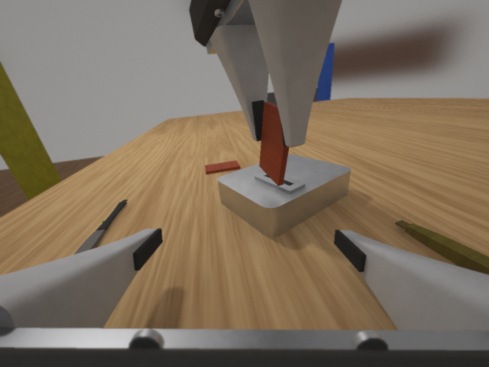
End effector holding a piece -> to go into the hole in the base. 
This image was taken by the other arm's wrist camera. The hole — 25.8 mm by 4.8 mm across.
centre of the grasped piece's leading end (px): [270, 175]
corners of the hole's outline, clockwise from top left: [263, 175], [268, 173], [294, 183], [289, 185]
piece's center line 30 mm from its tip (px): [275, 127]
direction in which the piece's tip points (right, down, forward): [-0.03, 0.83, 0.56]
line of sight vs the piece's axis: 59°
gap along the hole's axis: 10 mm
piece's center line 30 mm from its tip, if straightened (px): [267, 125]
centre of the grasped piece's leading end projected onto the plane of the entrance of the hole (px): [270, 189]

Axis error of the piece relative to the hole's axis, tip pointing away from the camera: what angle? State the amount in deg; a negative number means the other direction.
9

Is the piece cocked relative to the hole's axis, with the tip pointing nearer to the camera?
no

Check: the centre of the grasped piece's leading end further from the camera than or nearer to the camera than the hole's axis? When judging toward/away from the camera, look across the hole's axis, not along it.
nearer

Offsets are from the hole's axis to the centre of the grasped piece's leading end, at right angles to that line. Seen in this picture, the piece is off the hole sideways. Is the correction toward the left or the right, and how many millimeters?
Toward the right, 5 mm

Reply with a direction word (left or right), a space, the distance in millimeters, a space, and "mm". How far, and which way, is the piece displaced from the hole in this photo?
left 5 mm

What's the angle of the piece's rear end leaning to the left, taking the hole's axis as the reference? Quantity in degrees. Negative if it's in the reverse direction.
-8

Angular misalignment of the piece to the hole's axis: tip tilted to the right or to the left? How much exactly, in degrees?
left, 8°

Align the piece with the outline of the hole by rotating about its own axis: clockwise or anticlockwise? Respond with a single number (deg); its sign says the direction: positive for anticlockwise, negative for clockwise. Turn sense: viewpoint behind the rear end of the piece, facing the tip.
13

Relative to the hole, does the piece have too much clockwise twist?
Yes.
